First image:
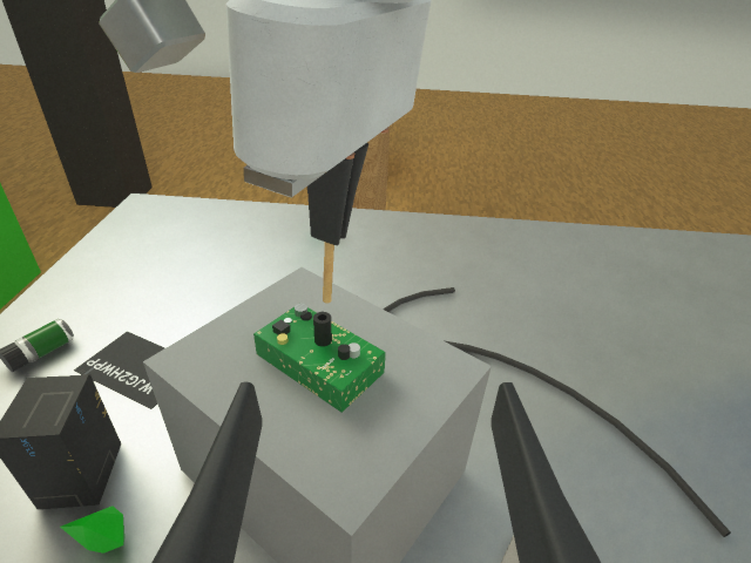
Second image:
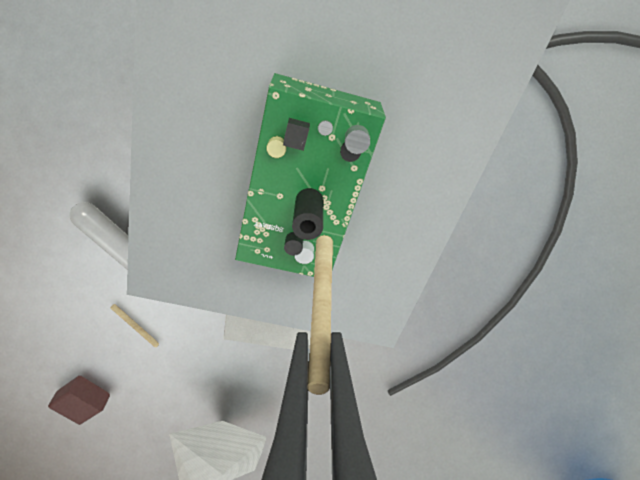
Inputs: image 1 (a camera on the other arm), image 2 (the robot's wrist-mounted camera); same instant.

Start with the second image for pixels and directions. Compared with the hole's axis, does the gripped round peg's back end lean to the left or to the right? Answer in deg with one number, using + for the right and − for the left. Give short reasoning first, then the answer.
Leading end at [324, 241]
30 mm back along its center line: [321, 319]
If it were straight, that would be at [323, 312]
The difference has a component of 2.1 px to the left
At about 4.26 px/mm, that's 2.1 / 4.26 = 0.5 mm
Its back end leans asin(0.5 / 30) = 1° that way, so its leading end points to the right
Answer: -1

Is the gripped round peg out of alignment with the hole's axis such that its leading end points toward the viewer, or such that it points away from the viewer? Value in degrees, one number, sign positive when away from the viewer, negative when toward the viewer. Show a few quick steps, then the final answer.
If it were straight, the gripped round peg would be seen about 34° from end-on
It's seen about 38° from end-on
Its back end leans 38 - 34 = 4° away from the viewer, so its leading end points toward the viewer
Answer: -4

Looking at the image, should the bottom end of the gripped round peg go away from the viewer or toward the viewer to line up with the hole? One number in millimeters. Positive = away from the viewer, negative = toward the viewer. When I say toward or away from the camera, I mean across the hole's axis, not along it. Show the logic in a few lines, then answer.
The second image: leading end at [324, 241], hole at [307, 226]
The first image: leading end at [326, 300], hole at [322, 317]
Let g be the gap along the axis, d the offset away from the second image's camera, and s the offset to the right in the second image
s ≈ 5.1 mm
In the second image it looks 3.9 mm out along the axis: 0.53 g + 0.85 d - 0.03 s = 3.9
In the first image it looks 8.5 mm out along the axis: 0.76 g - 0.34 d + 0.55 s = 8.5
Solving: g = 7.5 mm, d = 0.1 mm
Answer: -0.1
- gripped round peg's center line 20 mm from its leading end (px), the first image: [328, 270]
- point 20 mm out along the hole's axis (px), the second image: [305, 266]
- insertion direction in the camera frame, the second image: [0.01, -0.55, 0.83]
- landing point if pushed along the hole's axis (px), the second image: [324, 227]
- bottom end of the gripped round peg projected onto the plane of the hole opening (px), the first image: [327, 311]

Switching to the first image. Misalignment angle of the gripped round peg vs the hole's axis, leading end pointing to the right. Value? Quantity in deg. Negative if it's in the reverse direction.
-3

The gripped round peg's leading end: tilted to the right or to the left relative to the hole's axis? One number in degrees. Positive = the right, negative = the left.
-3
